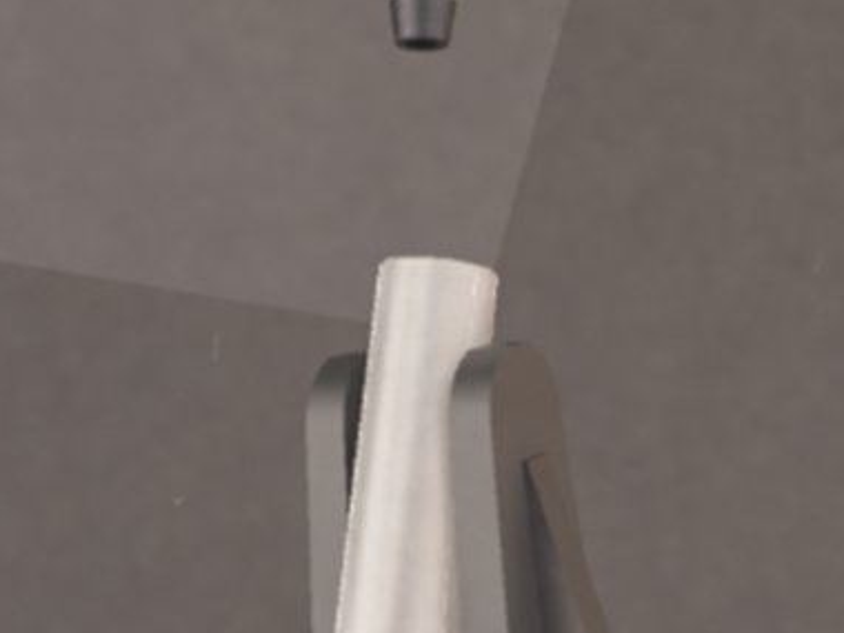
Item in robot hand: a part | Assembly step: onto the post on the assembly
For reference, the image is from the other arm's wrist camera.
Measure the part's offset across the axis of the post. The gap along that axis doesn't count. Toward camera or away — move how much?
0.9 mm away from the camera.

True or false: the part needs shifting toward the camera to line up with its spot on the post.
False

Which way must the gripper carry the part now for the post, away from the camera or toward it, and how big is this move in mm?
Away from the camera, 0.9 mm.

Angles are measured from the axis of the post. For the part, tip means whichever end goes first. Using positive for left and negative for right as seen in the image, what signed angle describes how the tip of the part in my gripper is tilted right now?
-5°

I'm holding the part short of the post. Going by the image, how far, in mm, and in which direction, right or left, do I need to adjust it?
1.7 mm, left

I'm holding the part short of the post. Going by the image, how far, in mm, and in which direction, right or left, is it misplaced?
1.7 mm, right

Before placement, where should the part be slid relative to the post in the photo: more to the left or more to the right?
It should be slid more to the left.

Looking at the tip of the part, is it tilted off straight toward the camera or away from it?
Away
